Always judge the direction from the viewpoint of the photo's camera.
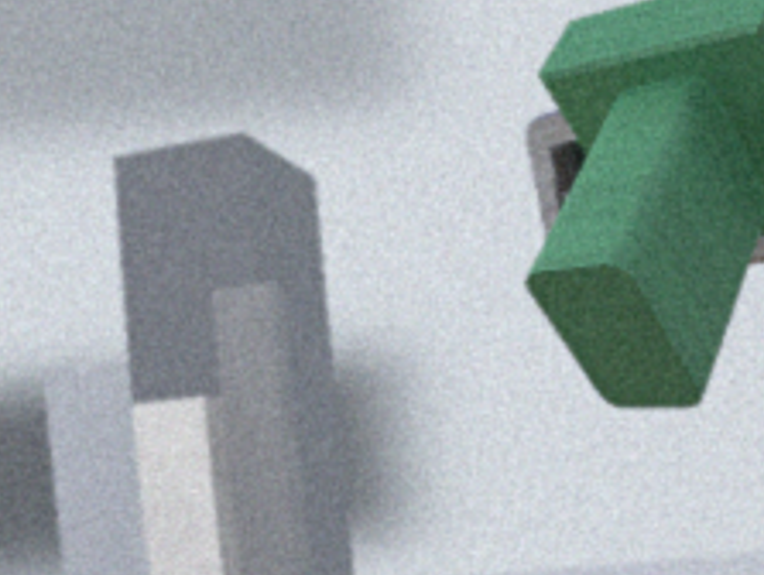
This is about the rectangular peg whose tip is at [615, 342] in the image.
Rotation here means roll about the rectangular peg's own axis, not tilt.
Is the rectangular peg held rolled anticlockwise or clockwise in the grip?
clockwise
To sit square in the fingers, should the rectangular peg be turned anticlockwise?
yes
